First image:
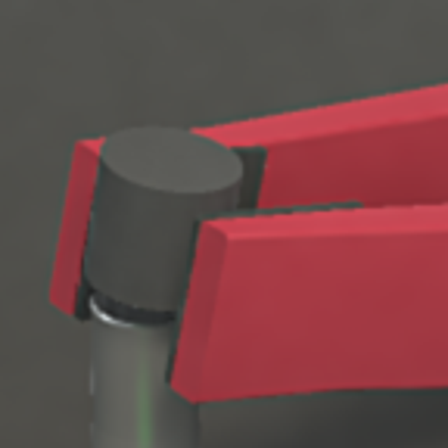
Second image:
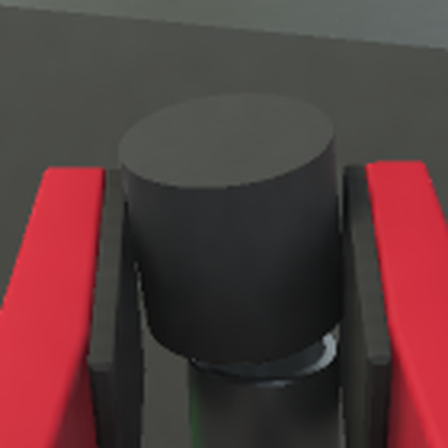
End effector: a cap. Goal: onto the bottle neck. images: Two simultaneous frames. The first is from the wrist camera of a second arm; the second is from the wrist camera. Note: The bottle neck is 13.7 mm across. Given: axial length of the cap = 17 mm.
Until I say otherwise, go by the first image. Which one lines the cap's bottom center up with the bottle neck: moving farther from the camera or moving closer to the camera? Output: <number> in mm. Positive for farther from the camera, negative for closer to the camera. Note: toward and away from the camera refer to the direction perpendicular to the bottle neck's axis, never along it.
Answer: 1.0

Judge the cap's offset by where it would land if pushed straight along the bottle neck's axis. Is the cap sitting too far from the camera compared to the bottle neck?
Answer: No

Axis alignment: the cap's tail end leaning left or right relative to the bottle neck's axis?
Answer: Right
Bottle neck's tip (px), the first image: (145, 299)
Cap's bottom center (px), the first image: (153, 277)
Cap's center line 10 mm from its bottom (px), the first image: (164, 206)
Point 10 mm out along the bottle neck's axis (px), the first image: (145, 228)
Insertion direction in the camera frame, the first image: [-0.02, 0.88, 0.48]
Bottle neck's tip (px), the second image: (263, 347)
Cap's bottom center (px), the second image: (247, 311)
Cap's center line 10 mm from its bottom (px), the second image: (234, 209)
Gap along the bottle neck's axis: 3.7 mm
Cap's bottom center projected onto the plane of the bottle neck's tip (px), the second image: (248, 348)
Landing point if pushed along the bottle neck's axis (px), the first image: (153, 303)
